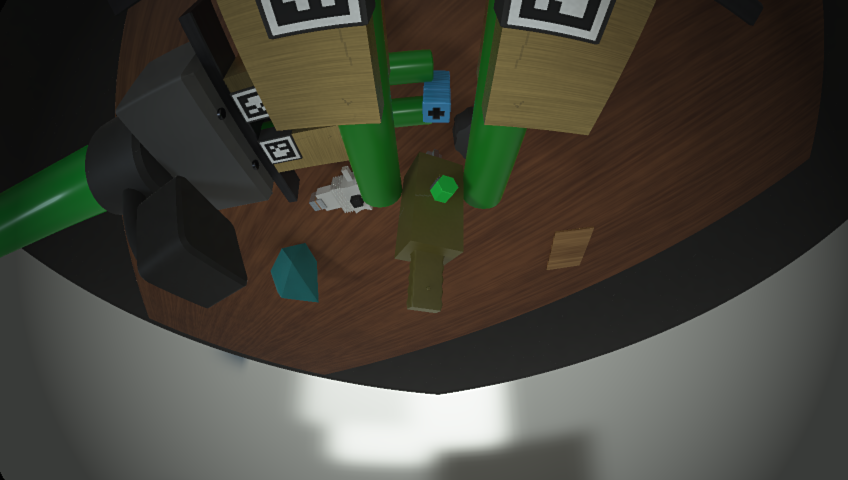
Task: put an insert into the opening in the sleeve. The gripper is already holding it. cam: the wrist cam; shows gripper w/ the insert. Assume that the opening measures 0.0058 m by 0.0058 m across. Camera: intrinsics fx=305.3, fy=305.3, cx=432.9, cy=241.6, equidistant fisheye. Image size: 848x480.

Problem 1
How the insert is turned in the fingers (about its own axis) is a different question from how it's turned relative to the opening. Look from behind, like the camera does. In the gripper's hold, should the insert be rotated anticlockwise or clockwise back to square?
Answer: It should be rotated anticlockwise by 22.5 degrees.

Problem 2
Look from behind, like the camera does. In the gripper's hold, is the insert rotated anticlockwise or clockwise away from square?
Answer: It's rotated clockwise by 22.5 degrees.

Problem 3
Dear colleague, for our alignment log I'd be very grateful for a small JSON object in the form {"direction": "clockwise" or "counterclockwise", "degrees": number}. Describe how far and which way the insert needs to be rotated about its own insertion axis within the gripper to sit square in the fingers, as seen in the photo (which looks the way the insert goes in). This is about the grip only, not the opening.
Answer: {"direction": "counterclockwise", "degrees": 22.5}

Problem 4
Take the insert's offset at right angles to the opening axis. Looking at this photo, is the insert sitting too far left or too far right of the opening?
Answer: It's sitting too far left.

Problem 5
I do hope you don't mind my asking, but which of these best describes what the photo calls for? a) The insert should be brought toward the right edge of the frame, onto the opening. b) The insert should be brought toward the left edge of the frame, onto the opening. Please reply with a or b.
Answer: a

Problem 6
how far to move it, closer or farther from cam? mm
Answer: farther, 1.6 mm

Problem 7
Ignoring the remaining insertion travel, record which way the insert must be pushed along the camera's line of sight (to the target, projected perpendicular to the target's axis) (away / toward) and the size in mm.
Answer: Away, 1.6 mm

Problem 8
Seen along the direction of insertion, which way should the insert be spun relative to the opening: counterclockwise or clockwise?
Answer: It should be spun counterclockwise.

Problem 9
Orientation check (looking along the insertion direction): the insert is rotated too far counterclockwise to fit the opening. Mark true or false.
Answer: False

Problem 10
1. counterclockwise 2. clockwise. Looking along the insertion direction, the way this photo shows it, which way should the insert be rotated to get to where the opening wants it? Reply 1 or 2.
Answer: 1

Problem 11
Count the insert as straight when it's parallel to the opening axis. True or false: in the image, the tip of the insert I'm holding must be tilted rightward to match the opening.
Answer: False

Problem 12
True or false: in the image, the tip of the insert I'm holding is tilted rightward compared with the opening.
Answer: True
